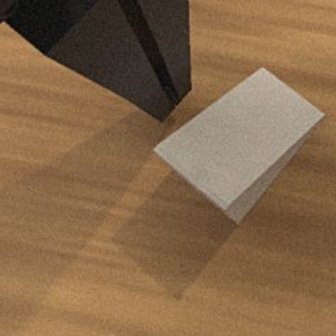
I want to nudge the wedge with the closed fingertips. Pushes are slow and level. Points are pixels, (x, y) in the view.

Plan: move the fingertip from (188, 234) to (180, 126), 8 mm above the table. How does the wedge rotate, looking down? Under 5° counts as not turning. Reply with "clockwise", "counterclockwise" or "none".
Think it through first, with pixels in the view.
In the view, it goes mostly up.
The center of mass is at (234, 151).
The push's line passes left of the center of mass.
Pushing up, left of the center of mass, turns it clockwise.
Answer: clockwise
